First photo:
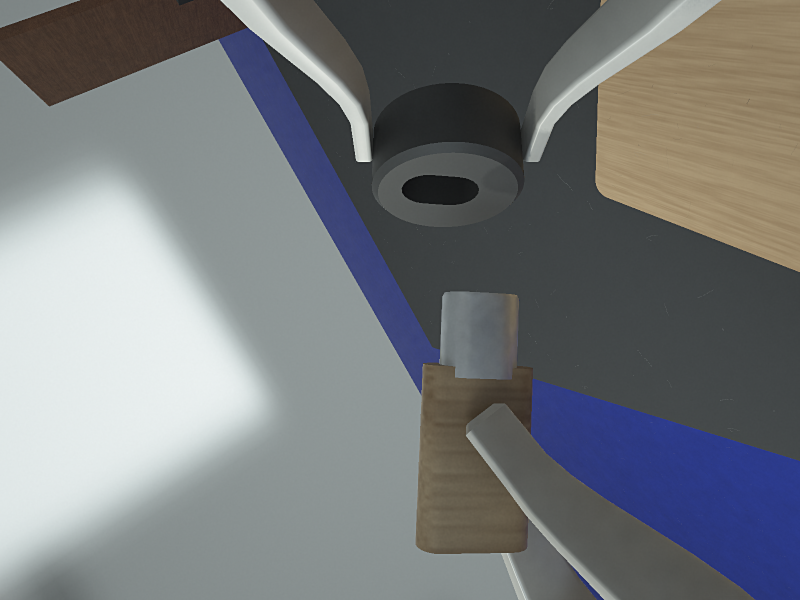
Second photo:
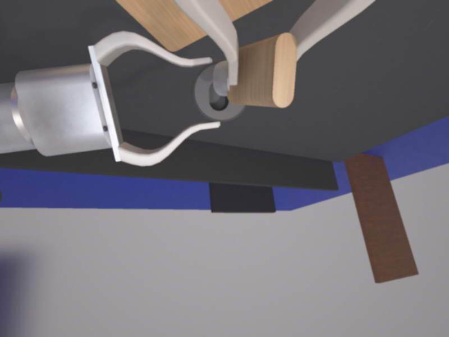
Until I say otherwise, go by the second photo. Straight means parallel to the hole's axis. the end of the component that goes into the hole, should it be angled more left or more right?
right
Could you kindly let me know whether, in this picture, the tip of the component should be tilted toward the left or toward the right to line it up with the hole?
The tip should be tilted toward the right.
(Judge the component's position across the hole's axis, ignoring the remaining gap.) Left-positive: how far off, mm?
2 mm
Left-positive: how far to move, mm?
-2 mm
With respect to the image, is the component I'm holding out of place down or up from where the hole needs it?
up
